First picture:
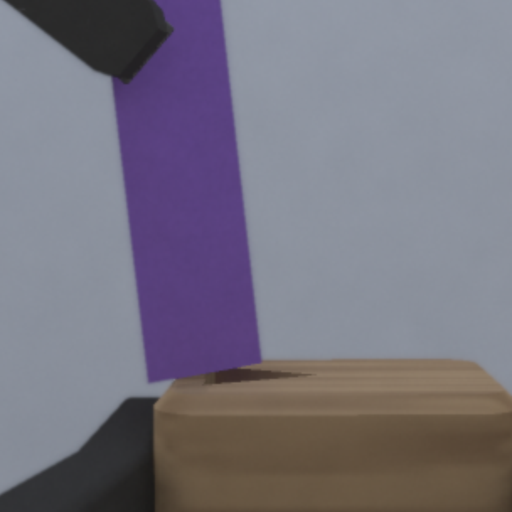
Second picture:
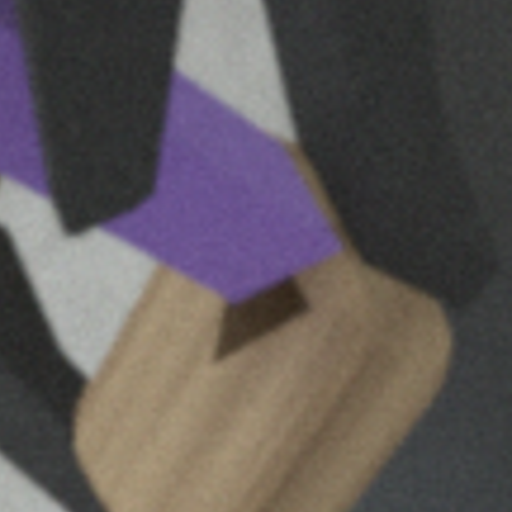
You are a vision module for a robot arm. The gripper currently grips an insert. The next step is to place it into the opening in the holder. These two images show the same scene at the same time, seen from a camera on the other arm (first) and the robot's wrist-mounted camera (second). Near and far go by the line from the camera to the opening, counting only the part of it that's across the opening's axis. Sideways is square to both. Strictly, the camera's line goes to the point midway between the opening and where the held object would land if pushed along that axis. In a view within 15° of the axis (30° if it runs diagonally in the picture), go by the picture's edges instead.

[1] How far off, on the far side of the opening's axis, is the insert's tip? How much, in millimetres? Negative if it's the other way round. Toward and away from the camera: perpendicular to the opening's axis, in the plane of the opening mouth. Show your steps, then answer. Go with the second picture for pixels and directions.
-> The second picture: tip at [284, 232], opening at [256, 293]
The first picture: tip at [192, 370], opening at [245, 375]
Let g be the gap along the axis, d the offset away from the second picture's camera, and s the offset downward in the second picture
s ≈ -5.2 mm
In the second picture it looks -1.2 mm out along the axis: 0.65 g + 0.76 d + 0.02 s = -1.2
In the first picture it looks 0.6 mm out along the axis: 0.99 g - 0.14 d + 0.06 s = 0.6
Solving: g = 0.6 mm, d = -2.0 mm
=> -2.0
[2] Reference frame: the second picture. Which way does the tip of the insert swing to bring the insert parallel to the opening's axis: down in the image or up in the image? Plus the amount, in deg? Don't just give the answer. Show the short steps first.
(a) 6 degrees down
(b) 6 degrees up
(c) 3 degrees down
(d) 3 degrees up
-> Tip at [284, 232]
30 mm back along its center line: [93, 111]
If it were straight, that would be at [73, 152]
The difference has a component of 46.4 px up in the image
At about 15.66 px/mm, that's 46.4 / 15.66 = 3.0 mm
Its rear end leans asin(3.0 / 30) = 6° that way, so its tip points down in the image
=> b
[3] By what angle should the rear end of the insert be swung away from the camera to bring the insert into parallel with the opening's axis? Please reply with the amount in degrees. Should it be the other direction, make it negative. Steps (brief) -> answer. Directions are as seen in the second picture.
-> If it were straight, the insert would be seen about 40° from end-on
It's seen about 38° from end-on
Its rear end leans 40 - 38 = 2° toward the camera, so its tip points away from the camera
=> 2
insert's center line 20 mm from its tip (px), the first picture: [170, 181]
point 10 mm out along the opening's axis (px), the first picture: [245, 281]
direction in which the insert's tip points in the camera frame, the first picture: [0.11, 0.99, 0.06]
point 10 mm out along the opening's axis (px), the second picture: [193, 273]
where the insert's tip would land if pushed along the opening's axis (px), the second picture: [287, 233]
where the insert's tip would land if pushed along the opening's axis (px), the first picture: [192, 376]
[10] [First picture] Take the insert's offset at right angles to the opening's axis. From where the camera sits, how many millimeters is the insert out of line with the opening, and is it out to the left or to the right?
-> 5.6 mm, to the left
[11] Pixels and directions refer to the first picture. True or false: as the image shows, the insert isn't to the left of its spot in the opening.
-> False
